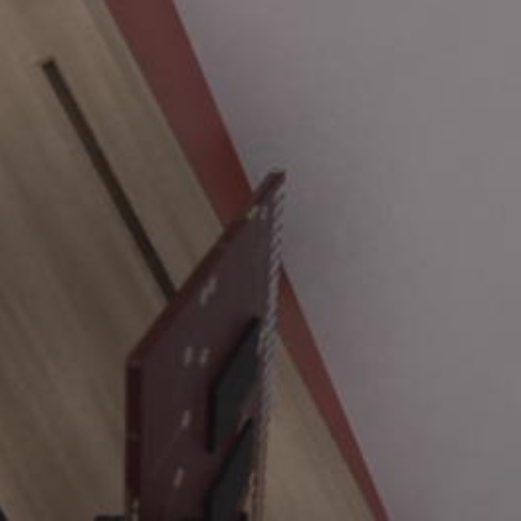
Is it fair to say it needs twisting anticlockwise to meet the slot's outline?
Yes
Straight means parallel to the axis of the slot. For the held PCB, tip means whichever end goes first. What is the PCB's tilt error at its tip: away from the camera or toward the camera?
The tip is off by 11° toward the camera.
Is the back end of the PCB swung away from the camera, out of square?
Yes
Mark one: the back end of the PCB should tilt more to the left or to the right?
right
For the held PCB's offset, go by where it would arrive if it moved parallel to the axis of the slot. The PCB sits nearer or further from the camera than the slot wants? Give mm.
Further, 7.5 mm.
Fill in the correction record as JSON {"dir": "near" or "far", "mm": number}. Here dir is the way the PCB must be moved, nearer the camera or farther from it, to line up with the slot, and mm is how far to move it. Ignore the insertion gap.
{"dir": "near", "mm": 7.5}
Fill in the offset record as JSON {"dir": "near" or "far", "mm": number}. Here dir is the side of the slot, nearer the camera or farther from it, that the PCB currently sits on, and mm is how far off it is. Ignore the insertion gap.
{"dir": "far", "mm": 7.5}
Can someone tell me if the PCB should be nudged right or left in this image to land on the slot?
It should be nudged left.
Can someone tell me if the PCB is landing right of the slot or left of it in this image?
It's landing right of it.
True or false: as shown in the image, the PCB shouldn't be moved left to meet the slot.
False
